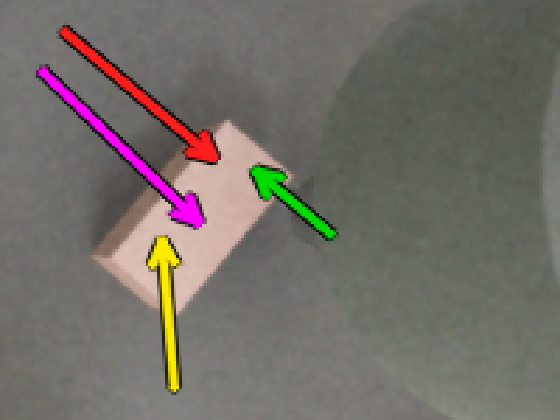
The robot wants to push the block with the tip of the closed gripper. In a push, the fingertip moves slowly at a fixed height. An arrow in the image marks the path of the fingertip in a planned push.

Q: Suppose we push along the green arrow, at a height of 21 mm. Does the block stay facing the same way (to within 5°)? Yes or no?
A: No
